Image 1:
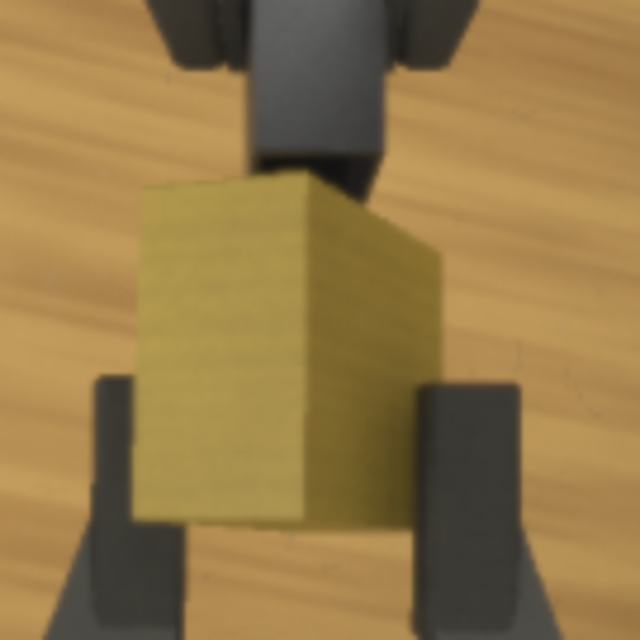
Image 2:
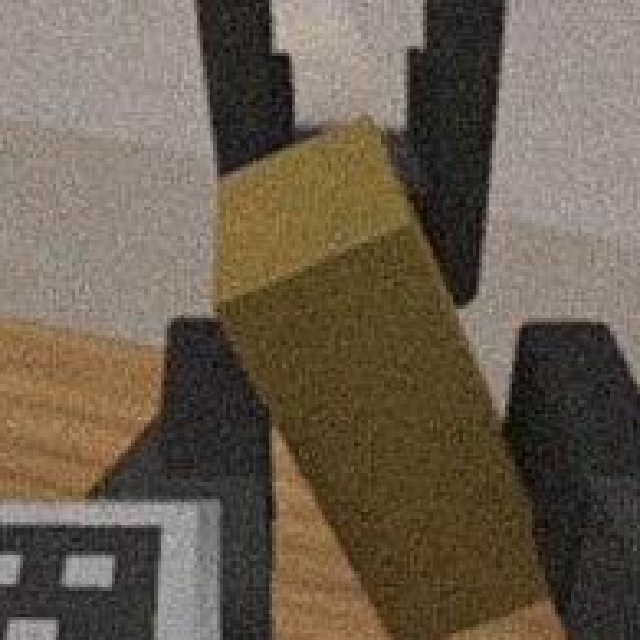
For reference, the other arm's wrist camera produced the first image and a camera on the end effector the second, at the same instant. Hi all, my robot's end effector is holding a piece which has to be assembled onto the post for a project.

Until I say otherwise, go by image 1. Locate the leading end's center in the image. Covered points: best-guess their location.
(305, 221)
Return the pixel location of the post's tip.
(308, 198)
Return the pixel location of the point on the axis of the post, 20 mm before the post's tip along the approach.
(308, 426)
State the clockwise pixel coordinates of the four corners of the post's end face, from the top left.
(253, 149), (386, 151), (353, 239), (243, 238)
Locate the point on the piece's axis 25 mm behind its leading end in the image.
(302, 520)
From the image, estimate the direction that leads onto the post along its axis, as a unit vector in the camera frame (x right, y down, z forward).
[0.00, -0.98, 0.18]
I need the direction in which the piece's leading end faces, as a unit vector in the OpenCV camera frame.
[0.01, -0.99, 0.15]
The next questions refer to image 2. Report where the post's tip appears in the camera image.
(368, 346)
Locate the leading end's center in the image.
(369, 308)
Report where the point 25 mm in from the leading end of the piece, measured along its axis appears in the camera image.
(404, 459)
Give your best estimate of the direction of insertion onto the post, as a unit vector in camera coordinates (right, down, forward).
[-0.06, -0.43, 0.90]
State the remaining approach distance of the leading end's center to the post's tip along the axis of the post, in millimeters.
3.4 mm
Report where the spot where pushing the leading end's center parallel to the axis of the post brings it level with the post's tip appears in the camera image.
(365, 293)
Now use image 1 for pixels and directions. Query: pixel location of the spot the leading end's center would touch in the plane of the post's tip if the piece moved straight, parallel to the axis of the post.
(305, 182)
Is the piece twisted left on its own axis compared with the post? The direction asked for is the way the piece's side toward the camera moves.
yes
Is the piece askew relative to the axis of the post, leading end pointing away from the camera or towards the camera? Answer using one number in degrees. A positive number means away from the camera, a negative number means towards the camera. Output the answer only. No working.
-2
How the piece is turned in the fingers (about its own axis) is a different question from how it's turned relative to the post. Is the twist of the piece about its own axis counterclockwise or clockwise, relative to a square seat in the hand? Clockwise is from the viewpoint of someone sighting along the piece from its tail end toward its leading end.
counterclockwise
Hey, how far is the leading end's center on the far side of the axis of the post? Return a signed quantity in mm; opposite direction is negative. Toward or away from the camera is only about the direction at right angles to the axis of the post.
-5.2
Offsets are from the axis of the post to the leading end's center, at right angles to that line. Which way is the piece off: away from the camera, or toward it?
toward
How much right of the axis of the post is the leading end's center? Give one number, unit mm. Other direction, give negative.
-0.3
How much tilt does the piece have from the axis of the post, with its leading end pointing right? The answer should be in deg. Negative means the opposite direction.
1
